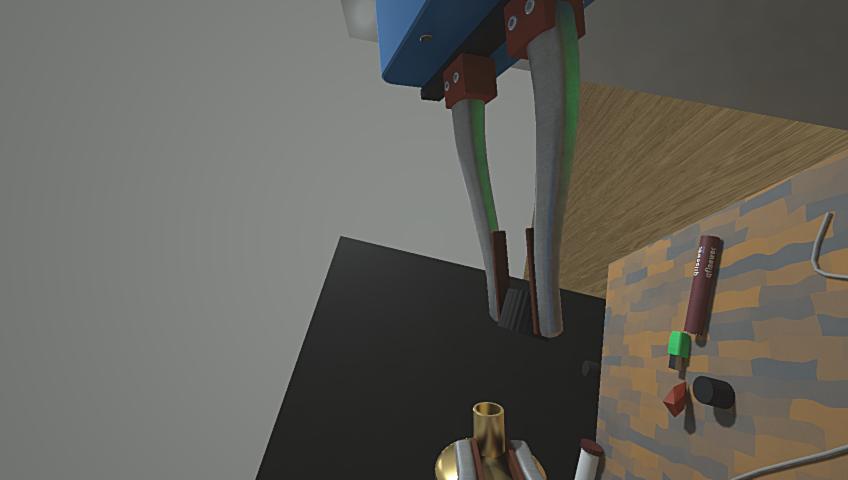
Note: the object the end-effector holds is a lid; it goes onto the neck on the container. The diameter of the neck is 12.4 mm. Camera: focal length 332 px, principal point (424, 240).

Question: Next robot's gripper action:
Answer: Tilt the lid's back end 16 degrees to the left and 13 degrees nearer to the camera, pivoting on its leading end. Shift the lid 13.5 mm to the left and 7.0 mm further from the camera. Then guide it straight on.
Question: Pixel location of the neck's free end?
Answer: (488, 408)
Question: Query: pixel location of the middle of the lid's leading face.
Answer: (522, 333)
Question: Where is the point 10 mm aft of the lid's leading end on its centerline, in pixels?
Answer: (529, 308)
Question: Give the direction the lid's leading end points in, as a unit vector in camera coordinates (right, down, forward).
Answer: [-0.31, 0.93, -0.17]
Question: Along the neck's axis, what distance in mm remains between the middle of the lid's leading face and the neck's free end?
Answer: 32.7 mm
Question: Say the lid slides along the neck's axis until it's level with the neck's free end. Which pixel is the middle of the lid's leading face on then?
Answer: (524, 420)
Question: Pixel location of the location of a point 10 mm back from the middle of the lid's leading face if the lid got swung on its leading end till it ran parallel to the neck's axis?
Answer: (522, 307)
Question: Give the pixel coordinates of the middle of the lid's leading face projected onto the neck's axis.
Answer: (487, 328)
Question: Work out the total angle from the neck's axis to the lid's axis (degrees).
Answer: 20
